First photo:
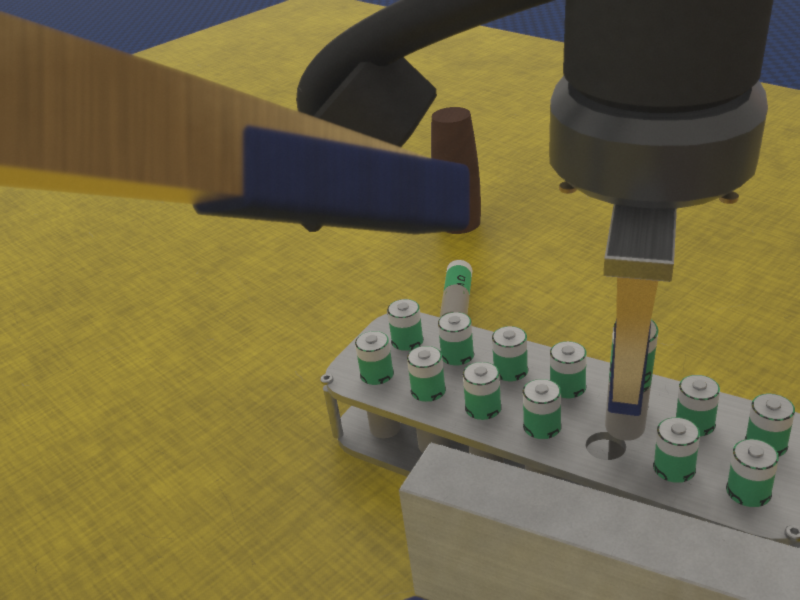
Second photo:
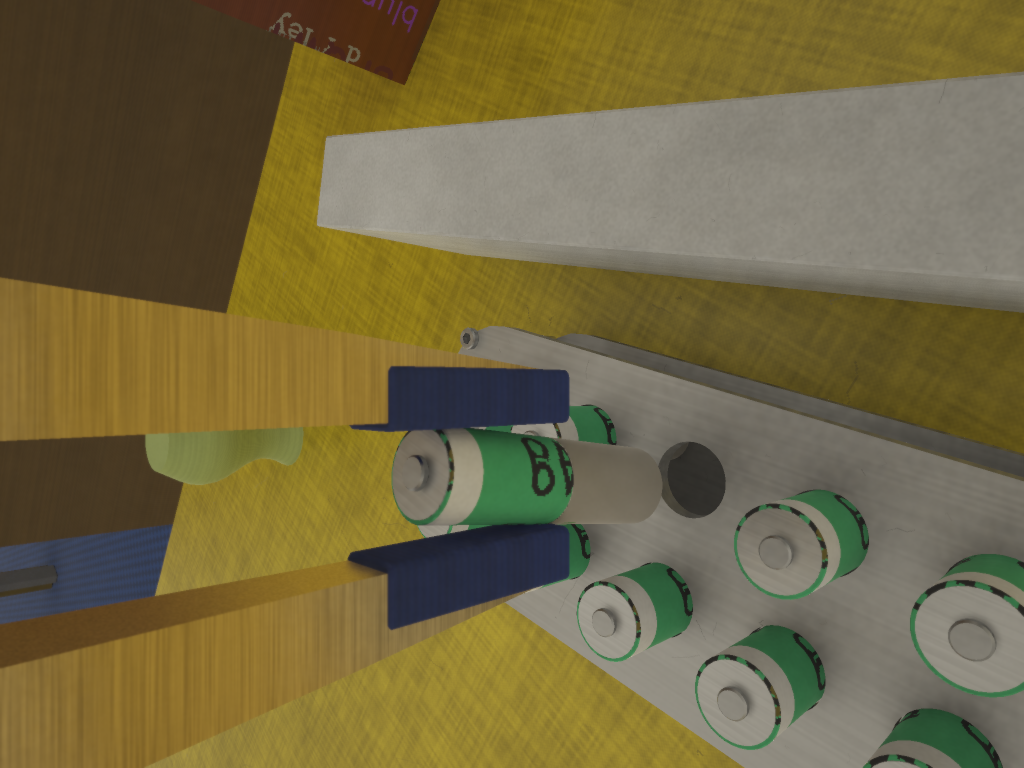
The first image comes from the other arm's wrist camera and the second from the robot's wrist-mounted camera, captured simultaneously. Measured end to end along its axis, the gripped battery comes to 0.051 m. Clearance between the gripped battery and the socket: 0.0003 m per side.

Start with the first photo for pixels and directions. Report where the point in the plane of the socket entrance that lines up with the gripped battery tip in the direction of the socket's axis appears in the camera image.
[623, 446]
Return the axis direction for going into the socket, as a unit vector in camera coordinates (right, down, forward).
[0.11, 0.81, 0.57]
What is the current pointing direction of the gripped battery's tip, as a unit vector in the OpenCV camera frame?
[0.11, 0.73, 0.68]
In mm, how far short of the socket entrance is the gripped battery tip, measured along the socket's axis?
10.6 mm
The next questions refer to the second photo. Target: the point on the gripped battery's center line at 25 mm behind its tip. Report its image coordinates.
[541, 480]
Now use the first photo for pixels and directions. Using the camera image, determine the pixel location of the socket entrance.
[605, 445]
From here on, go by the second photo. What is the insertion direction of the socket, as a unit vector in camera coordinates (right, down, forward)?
[0.69, 0.01, 0.72]
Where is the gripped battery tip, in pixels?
[631, 485]
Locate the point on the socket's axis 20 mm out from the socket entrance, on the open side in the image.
[631, 490]
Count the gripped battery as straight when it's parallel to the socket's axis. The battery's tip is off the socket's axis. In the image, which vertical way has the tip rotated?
Down
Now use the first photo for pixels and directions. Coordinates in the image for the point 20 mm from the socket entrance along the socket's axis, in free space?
[607, 405]
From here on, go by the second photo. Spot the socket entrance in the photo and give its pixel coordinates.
[690, 479]
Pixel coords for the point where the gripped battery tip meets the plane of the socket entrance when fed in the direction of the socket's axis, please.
[661, 479]
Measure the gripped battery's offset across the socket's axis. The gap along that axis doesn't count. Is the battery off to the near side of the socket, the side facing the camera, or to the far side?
far
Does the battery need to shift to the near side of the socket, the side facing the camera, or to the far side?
near
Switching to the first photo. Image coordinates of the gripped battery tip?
[624, 425]
